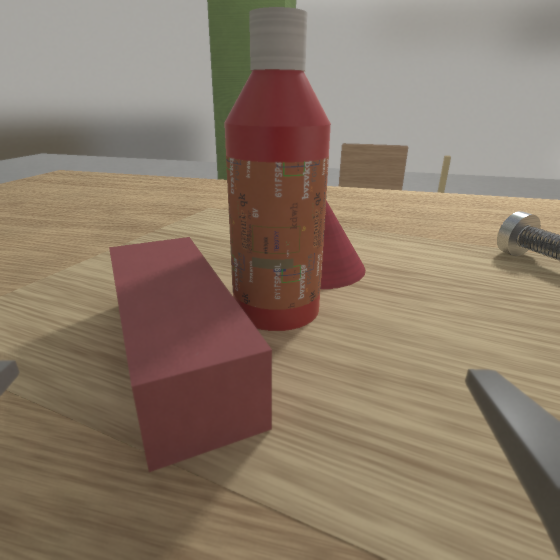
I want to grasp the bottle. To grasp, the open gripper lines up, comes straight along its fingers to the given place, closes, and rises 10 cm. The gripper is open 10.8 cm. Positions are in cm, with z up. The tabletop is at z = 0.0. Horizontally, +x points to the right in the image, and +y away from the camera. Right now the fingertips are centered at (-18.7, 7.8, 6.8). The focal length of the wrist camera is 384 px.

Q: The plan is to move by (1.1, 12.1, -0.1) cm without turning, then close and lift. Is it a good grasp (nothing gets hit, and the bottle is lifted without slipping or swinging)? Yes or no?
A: No

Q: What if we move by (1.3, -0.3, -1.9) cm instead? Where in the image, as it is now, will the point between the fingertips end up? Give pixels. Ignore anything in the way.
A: (291, 438)

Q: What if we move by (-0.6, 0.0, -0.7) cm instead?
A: (217, 394)
